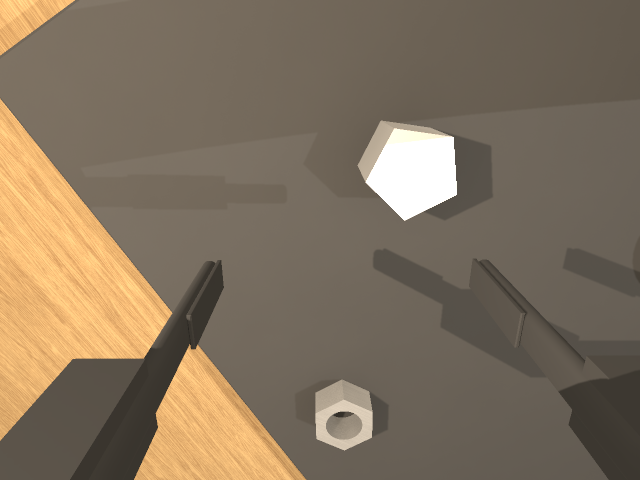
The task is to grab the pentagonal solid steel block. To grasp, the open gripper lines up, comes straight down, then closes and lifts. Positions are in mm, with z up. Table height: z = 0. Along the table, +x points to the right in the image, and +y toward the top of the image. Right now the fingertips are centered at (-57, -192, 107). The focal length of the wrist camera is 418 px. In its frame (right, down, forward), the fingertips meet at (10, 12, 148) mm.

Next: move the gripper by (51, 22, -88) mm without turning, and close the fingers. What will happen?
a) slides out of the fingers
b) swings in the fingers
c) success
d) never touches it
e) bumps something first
c
